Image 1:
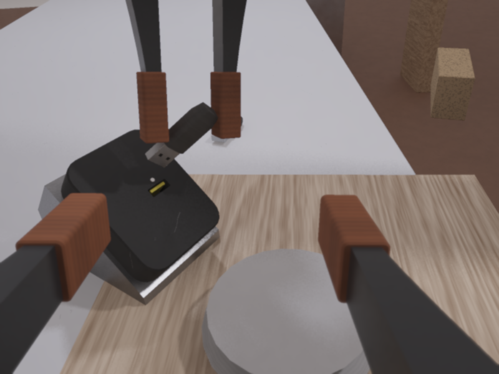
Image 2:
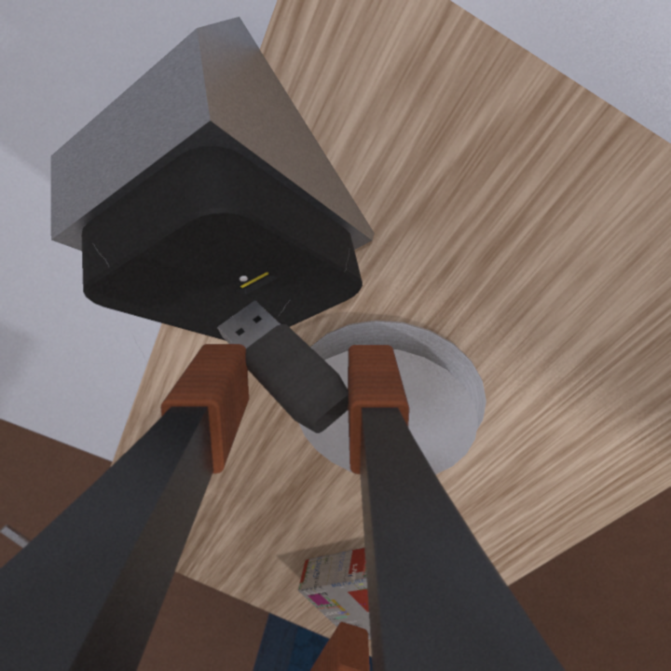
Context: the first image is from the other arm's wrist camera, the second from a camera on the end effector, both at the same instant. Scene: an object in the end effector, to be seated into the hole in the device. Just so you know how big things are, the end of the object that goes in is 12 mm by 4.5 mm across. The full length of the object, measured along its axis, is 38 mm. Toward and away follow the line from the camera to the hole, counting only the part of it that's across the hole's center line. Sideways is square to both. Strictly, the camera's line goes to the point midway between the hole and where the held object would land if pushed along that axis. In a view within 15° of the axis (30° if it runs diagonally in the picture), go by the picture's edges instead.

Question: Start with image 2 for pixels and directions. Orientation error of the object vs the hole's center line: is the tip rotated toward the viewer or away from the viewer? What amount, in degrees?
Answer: 20° away
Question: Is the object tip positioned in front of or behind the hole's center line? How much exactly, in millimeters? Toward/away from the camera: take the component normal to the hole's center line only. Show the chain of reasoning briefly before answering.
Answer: Image 2: tip at (238, 318), hole at (256, 283)
Image 1: tip at (154, 160), hole at (159, 187)
Let g be the gap along the axis, d the offset away from image 2's camera, and s the offset to the right in image 2
s ≈ -6.0 mm
In image 2 it looks 8.1 mm out along the axis: 0.88 g + 0.47 d + 0.01 s = 8.1
In image 1 it looks 9.6 mm out along the axis: 0.55 g - 0.68 d + 0.48 s = 9.6
Solving: g = 13.3 mm, d = -7.6 mm
Answer: 7.6 mm in front
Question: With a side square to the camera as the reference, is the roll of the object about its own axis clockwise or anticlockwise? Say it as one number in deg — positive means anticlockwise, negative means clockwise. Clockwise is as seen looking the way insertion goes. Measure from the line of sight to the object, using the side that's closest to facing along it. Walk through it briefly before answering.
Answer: Across its tip, its midline runs from (219, 331) to (257, 304)
Square to the camera, that would run from (221, 334) to (255, 302)
So it's rolled about 12° clockwise
Answer: -12
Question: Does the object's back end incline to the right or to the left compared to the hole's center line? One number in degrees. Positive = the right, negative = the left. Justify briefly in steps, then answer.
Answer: Tip at (238, 318)
30 mm back along its center line: (311, 391)
If it were straight, that would be at (255, 432)
The difference has a component of 60.6 px to the right
At about 4.34 px/mm, that's 60.6 / 4.34 = 14.0 mm
Its back end leans asin(14.0 / 30) = 28° that way, so its tip points to the left
Answer: 28
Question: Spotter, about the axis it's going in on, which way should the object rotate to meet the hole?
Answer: Counterclockwise
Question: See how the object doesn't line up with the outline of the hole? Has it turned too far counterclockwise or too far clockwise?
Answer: clockwise
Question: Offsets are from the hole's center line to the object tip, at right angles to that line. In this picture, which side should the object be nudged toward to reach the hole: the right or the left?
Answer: It should be nudged toward the right.
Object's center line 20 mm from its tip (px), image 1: (183, 134)
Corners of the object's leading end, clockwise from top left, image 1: (144, 153), (161, 161), (164, 168), (147, 160)
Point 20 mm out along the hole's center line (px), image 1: (172, 168)
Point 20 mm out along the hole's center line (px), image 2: (267, 349)
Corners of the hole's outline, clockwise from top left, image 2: (233, 289), (267, 271), (278, 277), (245, 294)
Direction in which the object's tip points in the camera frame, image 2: [-0.65, -0.58, 0.50]
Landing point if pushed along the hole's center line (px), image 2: (232, 273)
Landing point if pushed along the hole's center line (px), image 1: (146, 173)
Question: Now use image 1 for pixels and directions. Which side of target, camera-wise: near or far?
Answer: Far.
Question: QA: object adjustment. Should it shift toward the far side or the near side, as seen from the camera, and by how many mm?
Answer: Near side, 3.0 mm
